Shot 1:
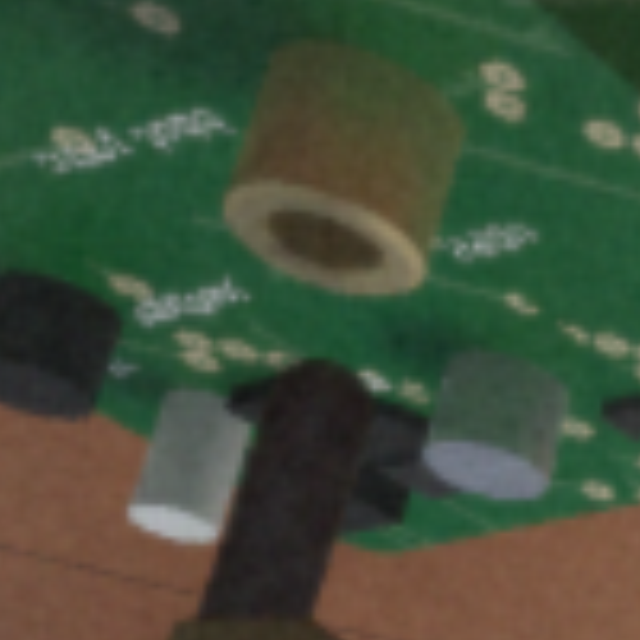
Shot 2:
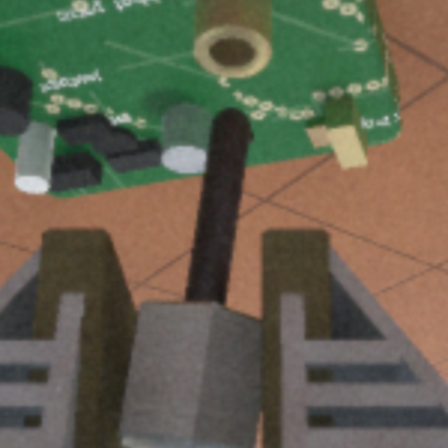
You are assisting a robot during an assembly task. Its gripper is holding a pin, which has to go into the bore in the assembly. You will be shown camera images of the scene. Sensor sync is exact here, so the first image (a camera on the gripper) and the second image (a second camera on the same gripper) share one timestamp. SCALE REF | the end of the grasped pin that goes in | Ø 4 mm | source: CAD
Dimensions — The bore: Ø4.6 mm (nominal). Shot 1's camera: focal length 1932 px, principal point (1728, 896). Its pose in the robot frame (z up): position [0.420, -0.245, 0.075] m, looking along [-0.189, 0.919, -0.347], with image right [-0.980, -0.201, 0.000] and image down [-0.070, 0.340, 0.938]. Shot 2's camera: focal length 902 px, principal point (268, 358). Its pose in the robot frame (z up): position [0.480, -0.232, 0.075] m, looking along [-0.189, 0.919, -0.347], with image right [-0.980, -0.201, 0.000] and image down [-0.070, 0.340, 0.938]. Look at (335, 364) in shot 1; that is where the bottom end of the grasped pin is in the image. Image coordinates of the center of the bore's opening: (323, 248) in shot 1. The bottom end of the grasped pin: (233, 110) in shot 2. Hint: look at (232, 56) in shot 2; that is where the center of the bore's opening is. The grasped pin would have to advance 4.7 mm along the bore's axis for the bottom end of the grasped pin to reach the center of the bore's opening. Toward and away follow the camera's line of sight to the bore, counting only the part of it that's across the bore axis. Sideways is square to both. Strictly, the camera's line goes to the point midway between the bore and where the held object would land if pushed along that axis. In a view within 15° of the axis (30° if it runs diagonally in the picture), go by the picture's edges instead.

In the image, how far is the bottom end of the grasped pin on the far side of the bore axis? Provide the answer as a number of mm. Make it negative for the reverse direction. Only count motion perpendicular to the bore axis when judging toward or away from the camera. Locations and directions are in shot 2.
2.4
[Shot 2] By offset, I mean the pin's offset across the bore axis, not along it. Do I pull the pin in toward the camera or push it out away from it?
Pull it in toward the camera, 2.4 mm.
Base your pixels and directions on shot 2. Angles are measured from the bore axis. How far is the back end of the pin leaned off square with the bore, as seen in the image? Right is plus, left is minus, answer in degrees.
-7°
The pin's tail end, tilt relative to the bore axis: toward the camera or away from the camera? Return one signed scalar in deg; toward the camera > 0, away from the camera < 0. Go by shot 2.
-8
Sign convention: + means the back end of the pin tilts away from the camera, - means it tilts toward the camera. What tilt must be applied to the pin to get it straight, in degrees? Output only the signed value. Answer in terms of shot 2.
-8
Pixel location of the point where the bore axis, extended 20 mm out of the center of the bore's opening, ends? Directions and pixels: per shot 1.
(205, 633)
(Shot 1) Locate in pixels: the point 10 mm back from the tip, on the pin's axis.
(272, 563)
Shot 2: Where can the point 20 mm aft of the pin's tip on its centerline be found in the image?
(205, 301)
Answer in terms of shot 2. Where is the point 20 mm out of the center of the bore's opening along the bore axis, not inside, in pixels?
(229, 235)
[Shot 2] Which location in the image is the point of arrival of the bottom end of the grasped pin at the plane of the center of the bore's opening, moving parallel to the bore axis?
(234, 71)
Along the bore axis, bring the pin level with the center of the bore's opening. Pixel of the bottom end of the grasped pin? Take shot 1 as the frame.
(360, 280)
